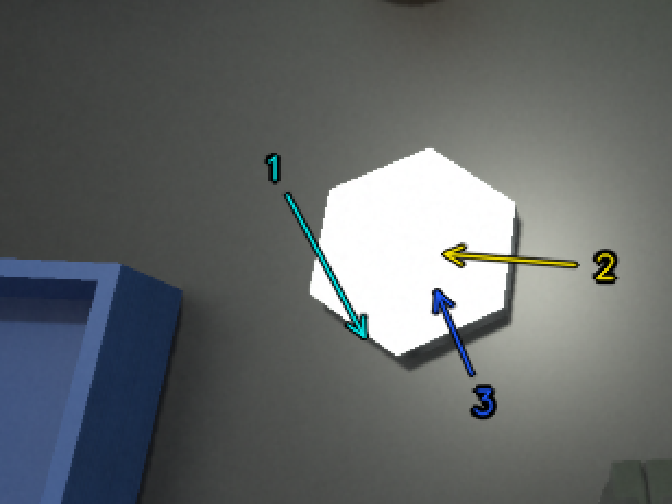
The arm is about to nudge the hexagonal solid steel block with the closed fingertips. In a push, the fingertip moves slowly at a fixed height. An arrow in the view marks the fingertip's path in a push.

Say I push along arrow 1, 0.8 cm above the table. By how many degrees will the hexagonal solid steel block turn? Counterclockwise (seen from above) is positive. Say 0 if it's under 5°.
30
